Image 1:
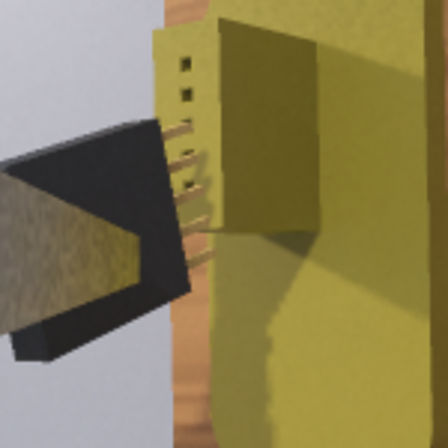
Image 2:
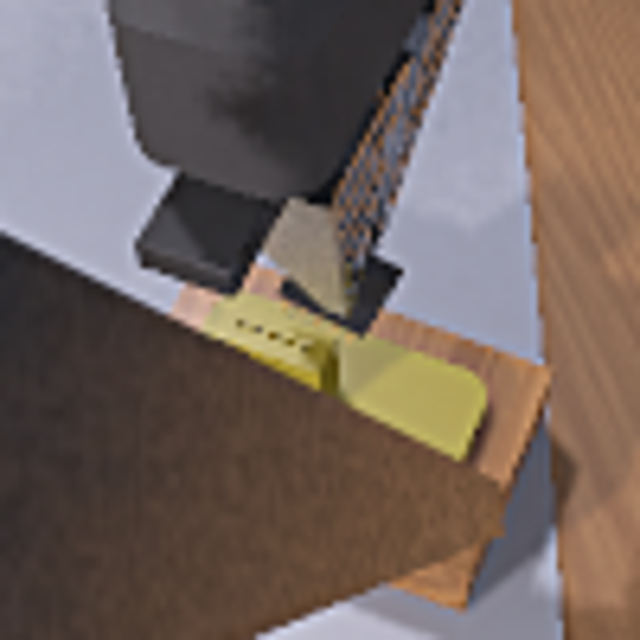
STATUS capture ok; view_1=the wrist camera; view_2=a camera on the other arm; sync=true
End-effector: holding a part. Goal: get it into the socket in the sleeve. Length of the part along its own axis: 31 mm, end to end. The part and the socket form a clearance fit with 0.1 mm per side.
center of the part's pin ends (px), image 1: (200, 190)
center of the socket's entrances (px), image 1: (186, 126)
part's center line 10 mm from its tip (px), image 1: (145, 212)
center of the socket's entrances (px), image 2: (273, 335)
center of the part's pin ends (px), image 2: (316, 323)
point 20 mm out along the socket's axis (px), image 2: (267, 281)
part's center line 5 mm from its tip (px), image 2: (322, 313)
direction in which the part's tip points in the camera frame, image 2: [-0.25, 0.25, 0.93]
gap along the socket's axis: 3.2 mm
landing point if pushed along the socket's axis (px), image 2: (317, 331)
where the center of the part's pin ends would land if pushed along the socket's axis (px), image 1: (217, 191)
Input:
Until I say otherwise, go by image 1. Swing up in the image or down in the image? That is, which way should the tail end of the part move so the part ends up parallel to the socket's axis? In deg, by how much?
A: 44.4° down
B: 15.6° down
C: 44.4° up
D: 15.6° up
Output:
D
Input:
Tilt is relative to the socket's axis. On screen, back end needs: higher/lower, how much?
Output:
Higher, 15.6°
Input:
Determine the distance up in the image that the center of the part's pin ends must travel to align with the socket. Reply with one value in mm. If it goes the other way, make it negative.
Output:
6.8
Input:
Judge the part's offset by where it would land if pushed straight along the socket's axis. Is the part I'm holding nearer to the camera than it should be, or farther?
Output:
It's nearer than it should be.
